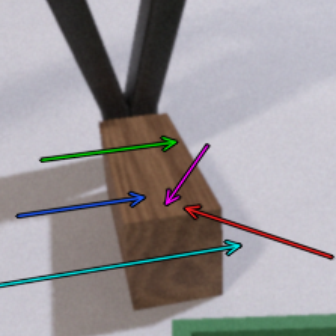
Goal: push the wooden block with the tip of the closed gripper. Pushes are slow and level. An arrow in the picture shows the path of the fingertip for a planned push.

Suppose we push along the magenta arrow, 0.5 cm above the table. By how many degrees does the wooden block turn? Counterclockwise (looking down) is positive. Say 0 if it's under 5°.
27
